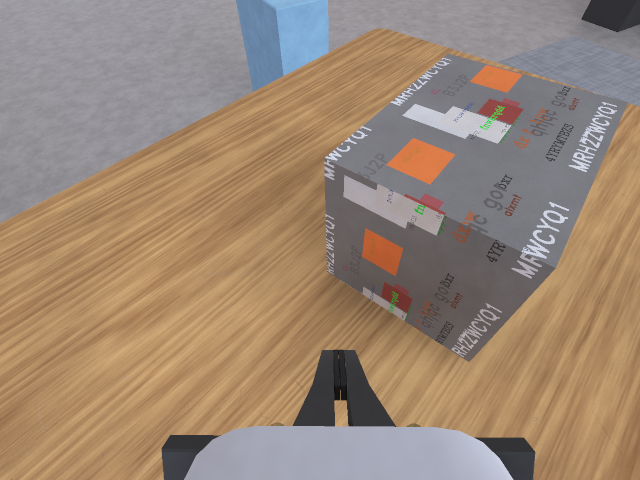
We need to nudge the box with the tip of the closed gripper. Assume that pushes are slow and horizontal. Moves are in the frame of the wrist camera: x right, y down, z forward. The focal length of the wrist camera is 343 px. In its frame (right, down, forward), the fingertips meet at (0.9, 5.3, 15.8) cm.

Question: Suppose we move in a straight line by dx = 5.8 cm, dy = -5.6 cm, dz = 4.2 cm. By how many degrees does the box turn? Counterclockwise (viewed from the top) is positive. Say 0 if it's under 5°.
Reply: 0

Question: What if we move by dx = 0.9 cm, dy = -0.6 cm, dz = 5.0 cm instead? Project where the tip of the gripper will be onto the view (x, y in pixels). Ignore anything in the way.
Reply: (348, 317)

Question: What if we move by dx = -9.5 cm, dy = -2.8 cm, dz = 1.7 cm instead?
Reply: (151, 288)

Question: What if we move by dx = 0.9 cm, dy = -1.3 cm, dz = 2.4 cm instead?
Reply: (352, 315)

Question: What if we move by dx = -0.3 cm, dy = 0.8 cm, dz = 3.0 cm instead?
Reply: (330, 352)

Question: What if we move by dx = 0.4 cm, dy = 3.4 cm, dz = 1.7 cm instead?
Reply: (344, 410)

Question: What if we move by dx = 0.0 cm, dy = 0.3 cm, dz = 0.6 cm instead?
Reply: (337, 357)
